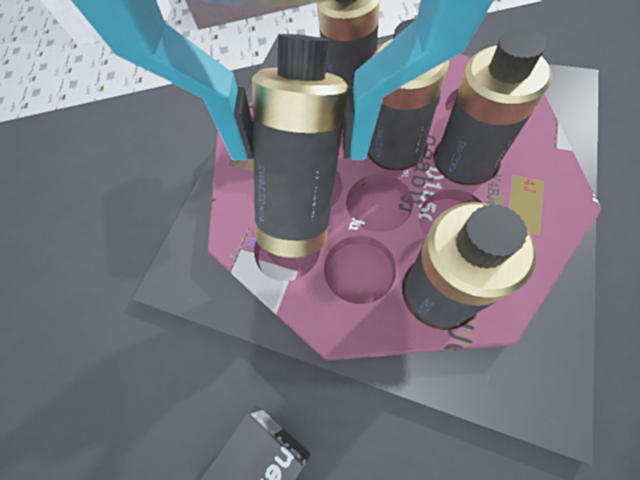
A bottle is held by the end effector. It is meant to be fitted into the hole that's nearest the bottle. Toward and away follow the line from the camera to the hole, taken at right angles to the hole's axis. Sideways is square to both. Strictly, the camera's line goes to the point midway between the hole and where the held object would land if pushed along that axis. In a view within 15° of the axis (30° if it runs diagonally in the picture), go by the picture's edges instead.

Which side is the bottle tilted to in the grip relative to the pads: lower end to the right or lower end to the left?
left

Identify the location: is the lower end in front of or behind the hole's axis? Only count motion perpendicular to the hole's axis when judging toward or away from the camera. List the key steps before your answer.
Lower end at (290, 237), hole at (286, 248)
Gap along the axis ≈ 24.3 mm
Pushed straight in, it lands at (299, 255)
Its miss has a component of 12.0 px toward the viewer
Scale that way ≈ 1.65 px/mm
Offset = 12.0 / 1.65 = 7.3 mm
So: in front

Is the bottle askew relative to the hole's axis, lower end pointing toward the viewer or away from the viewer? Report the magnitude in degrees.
23° toward

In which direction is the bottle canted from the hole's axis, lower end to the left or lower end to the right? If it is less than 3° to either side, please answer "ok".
left
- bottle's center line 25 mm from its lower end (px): (293, 191)
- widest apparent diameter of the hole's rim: 68 px
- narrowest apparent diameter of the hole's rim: 61 px
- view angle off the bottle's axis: 54°
